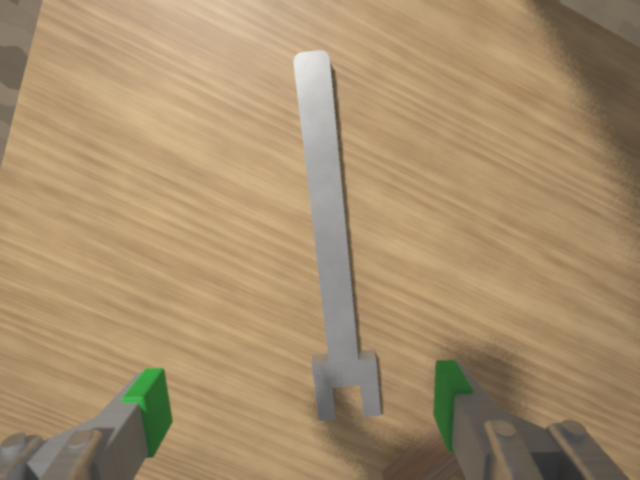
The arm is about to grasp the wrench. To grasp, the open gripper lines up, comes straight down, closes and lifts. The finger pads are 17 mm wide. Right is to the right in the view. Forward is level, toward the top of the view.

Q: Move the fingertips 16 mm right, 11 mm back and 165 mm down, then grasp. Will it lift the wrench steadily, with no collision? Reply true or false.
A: true
